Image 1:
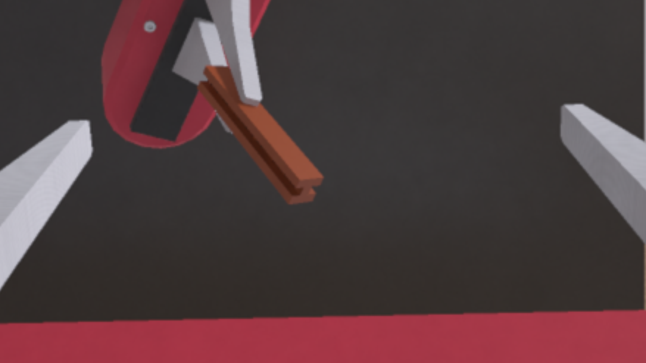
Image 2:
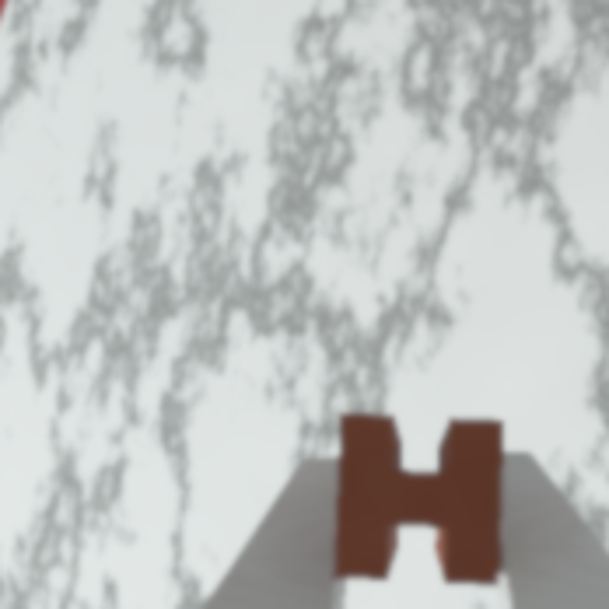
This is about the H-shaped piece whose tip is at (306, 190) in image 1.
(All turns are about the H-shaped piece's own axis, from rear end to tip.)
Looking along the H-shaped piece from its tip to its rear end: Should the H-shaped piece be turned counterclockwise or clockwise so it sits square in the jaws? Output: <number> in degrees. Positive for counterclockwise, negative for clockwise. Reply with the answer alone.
-4
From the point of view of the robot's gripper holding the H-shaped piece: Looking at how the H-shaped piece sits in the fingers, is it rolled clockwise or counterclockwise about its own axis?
Clockwise
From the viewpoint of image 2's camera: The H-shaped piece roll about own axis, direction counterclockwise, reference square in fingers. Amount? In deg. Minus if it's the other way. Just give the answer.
-4
